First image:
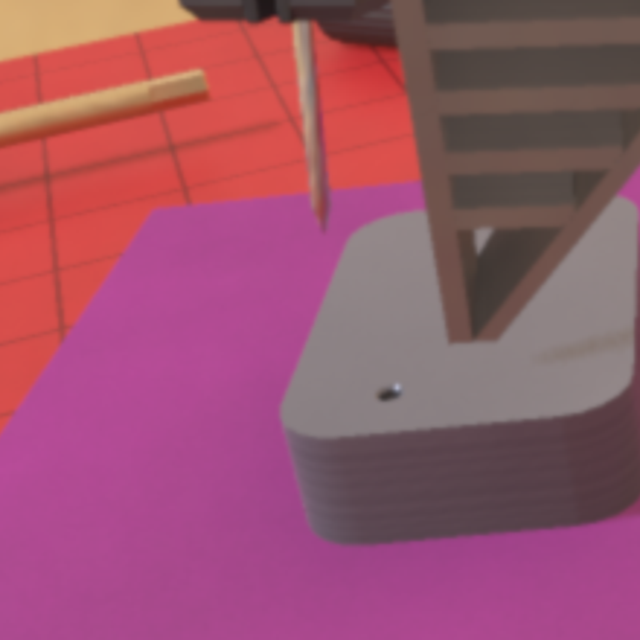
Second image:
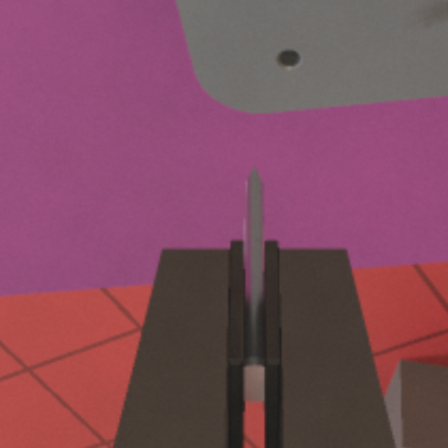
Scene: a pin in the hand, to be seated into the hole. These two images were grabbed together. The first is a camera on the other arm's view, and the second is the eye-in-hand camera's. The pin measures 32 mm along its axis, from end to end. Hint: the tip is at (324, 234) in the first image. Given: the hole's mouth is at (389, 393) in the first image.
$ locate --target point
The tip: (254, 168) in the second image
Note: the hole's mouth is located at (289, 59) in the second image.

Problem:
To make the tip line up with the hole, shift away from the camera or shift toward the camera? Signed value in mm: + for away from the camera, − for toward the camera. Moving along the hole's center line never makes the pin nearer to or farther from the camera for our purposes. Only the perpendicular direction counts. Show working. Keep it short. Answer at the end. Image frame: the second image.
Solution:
The second image: tip at (254, 168), hole at (289, 59)
The first image: tip at (324, 234), hole at (389, 393)
Let g be the gap along the axis, d the offset away from the second image's camera, and s the offset to the right in the second image
s ≈ -3.0 mm
In the second image it looks 11.3 mm out along the axis: 0.64 g + 0.77 d + 0.01 s = 11.3
In the first image it looks 16.0 mm out along the axis: 0.88 g - 0.43 d - 0.22 s = 16.0
Solving: g = 17.5 mm, d = 0.2 mm
Answer: -0.2
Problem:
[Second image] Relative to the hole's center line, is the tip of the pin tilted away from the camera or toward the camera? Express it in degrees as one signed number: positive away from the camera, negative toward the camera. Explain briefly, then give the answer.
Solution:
Tip at (254, 168)
30 mm back along its center line: (254, 366)
If it were straight, that would be at (235, 407)
The difference has a component of 37.2 px toward the camera
At about 7.25 px/mm, that's 37.2 / 7.25 = 5.1 mm
Its tail end leans asin(5.1 / 30) = 10° that way, so its tip points away from the camera
Answer: 10
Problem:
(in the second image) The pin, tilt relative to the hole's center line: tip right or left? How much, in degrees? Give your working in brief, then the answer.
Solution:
Tip at (254, 168)
30 mm back along its center line: (254, 366)
If it were straight, that would be at (235, 407)
The difference has a component of 16.0 px right
At about 11.65 px/mm, that's 16.0 / 11.65 = 1.4 mm
Its tail end leans asin(1.4 / 30) = 3° that way, so its tip points left
Answer: Left, 3°
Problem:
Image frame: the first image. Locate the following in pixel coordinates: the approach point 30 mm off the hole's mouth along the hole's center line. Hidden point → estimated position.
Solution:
(326, 109)
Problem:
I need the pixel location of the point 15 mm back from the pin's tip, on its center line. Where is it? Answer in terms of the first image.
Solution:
(308, 75)
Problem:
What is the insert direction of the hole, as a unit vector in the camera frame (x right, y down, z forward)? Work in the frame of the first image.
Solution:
[0.12, 0.88, 0.47]
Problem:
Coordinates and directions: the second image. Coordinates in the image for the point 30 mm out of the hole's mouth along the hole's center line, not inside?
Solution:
(278, 258)
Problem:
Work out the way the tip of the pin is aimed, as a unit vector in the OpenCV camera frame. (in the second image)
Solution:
[0.00, -0.53, 0.85]
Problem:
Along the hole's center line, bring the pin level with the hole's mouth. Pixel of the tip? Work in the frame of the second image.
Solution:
(262, 59)
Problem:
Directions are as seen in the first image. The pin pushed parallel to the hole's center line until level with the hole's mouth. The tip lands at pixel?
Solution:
(361, 393)
